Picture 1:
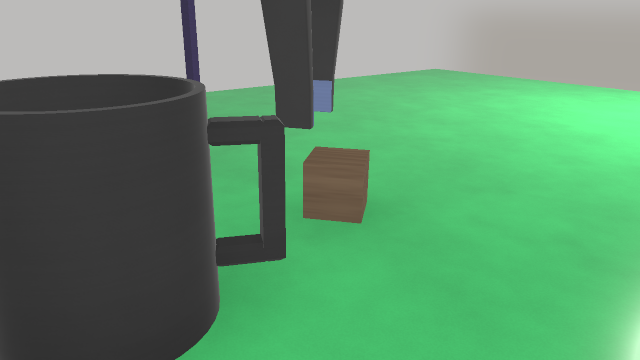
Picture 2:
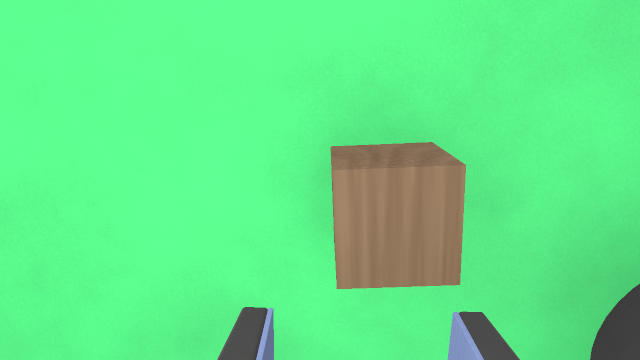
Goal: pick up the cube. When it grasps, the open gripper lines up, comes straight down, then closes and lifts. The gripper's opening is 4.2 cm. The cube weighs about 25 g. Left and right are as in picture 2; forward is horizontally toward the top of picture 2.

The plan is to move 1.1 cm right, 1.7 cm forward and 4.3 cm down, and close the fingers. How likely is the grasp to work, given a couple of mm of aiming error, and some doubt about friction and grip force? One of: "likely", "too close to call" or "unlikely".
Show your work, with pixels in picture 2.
Open fingertips: (321, 216) and (448, 219)
Their height above the table: 1.1 cm
Way in: clear.
The fingers overlap it by 2.4 cm from their tips.
Width at the pads: 3.5 cm
Once gripped, the pads press on it head-on.
Weight: about 25 g
Center of mass: (388, 208), 0.5 cm horizontally from the middle of where it's gripped
The pads can hold that.
Answer: likely

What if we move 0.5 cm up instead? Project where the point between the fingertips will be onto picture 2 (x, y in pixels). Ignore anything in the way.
(362, 359)
